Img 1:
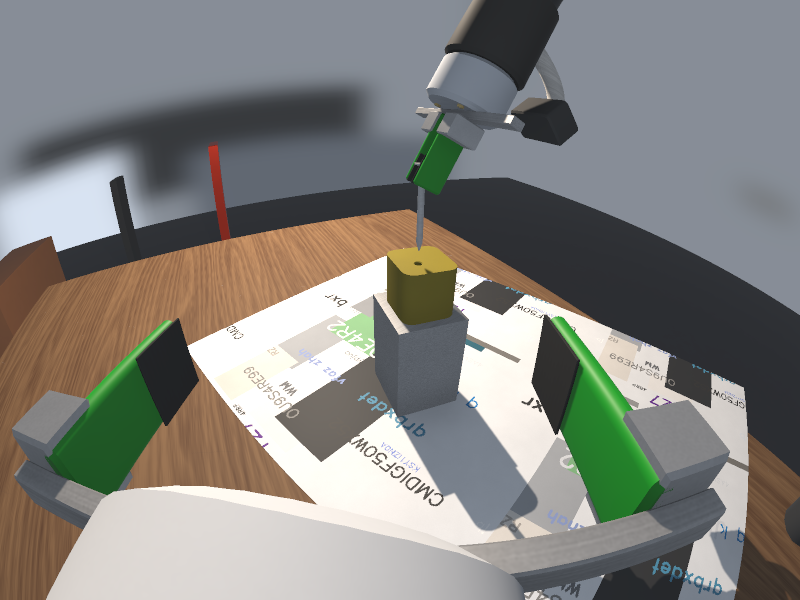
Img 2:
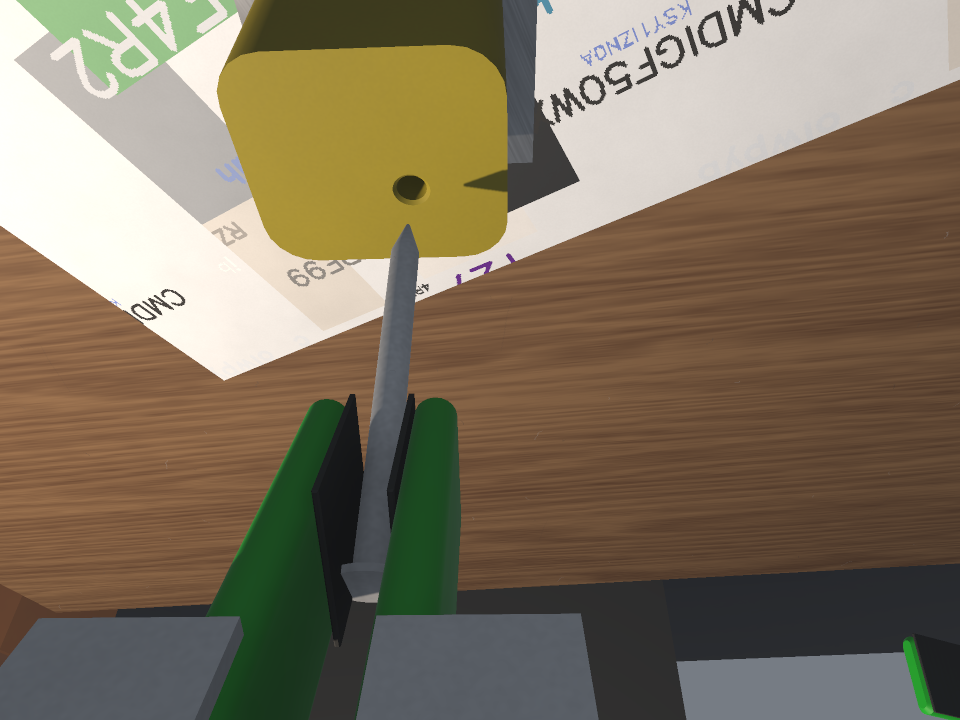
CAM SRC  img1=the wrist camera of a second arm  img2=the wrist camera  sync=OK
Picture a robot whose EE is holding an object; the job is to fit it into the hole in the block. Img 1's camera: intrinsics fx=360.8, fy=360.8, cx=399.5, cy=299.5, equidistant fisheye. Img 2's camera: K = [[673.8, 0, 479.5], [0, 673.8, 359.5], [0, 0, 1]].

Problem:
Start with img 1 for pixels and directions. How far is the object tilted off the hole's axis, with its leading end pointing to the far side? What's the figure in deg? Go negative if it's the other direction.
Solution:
0
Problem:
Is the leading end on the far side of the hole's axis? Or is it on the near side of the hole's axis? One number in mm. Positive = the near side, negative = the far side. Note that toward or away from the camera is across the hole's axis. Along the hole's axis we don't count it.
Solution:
0.0
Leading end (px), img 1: (418, 251)
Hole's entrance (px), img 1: (418, 263)
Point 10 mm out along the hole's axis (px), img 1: (418, 251)
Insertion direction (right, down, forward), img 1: [-0.02, 0.86, 0.51]
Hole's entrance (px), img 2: (411, 190)
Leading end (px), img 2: (408, 225)
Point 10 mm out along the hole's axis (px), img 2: (408, 224)
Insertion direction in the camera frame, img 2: [0.00, -0.78, 0.62]
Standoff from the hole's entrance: 10.3 mm
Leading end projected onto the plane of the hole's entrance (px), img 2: (411, 190)
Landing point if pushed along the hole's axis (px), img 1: (418, 263)
